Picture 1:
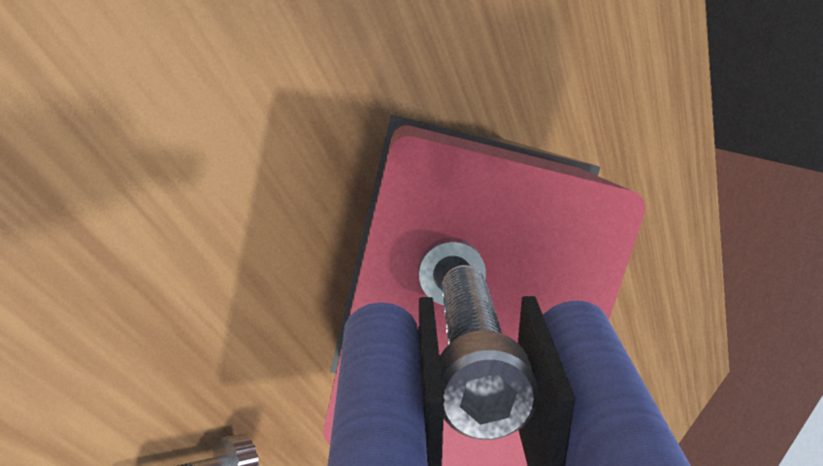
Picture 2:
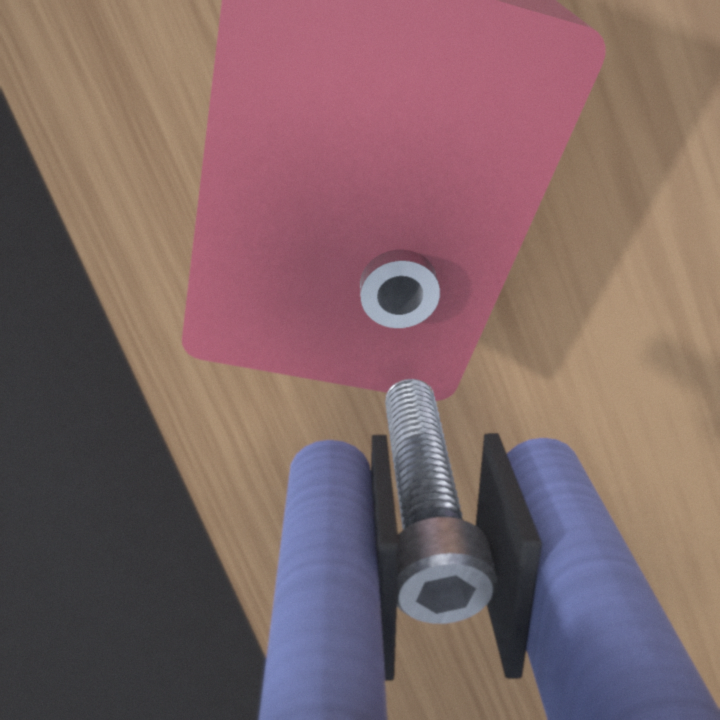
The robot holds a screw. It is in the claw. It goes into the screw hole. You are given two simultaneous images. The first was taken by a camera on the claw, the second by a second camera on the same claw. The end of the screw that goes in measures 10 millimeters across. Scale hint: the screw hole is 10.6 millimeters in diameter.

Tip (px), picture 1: (463, 284)
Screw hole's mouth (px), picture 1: (452, 274)
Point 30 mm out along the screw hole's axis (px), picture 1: (463, 314)
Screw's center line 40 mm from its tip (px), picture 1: (483, 376)
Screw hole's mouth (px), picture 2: (400, 295)
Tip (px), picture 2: (409, 397)
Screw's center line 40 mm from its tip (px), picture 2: (438, 557)
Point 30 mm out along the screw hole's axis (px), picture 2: (412, 379)
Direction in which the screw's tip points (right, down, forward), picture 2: [-0.05, -0.56, 0.83]
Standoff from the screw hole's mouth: 28.1 mm
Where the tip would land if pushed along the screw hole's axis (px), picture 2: (398, 318)
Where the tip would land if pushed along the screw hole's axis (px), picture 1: (453, 252)
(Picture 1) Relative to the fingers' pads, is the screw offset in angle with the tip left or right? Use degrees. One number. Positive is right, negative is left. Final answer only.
2
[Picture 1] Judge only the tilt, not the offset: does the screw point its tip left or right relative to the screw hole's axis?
Right
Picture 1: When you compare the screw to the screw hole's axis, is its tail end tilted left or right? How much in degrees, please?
Left, 2 deg
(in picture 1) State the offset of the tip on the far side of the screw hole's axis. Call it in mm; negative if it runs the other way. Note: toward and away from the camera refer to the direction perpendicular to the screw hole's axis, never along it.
-5.9
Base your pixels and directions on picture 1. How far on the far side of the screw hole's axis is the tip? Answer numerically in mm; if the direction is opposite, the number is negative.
-5.9
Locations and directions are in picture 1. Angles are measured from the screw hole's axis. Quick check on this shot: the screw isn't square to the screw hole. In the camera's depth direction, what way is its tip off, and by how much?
Toward the camera, 3°
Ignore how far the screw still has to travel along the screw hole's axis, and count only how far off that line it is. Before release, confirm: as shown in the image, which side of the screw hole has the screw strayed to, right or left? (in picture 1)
Right
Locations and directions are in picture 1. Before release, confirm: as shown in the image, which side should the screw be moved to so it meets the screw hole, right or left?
Left
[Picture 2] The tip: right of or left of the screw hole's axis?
Left
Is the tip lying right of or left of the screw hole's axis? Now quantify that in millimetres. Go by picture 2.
Left, 1.0 mm
